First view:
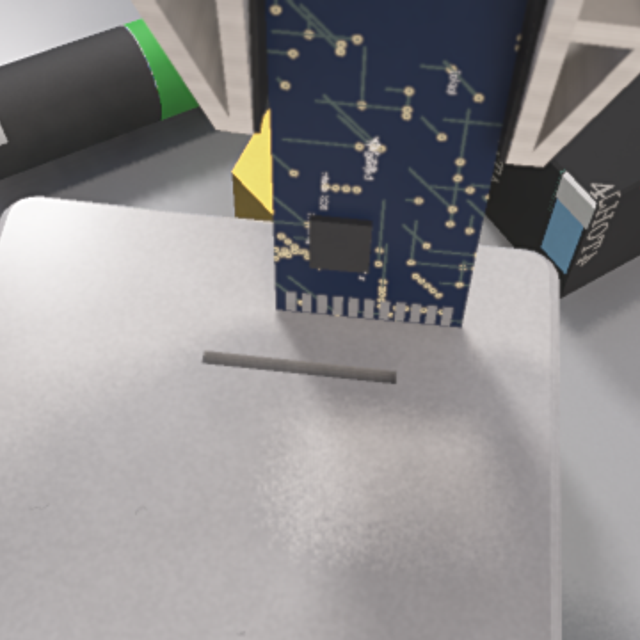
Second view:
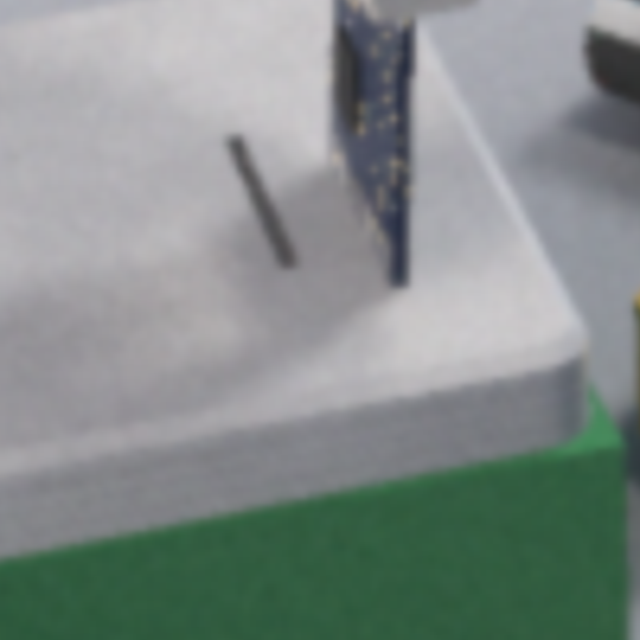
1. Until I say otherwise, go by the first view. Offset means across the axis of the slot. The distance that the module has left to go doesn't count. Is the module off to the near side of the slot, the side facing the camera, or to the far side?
far
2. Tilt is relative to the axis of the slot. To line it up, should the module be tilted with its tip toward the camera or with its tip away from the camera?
Tilt it 5° with its tip away from the camera.
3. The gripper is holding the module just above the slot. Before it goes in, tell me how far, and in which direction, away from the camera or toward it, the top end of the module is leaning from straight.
5 degrees, away from the camera
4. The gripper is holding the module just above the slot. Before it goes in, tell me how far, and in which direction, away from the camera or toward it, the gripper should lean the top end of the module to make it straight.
5 degrees, toward the camera
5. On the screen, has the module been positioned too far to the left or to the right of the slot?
It has been positioned too far to the right.
